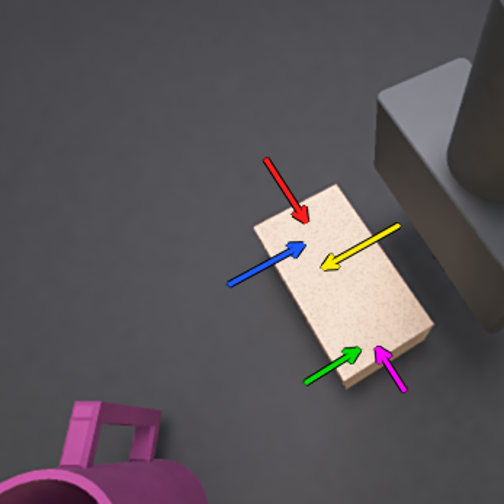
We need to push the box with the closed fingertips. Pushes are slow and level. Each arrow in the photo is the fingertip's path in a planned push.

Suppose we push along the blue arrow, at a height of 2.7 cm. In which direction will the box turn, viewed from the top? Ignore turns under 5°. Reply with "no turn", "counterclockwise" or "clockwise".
clockwise
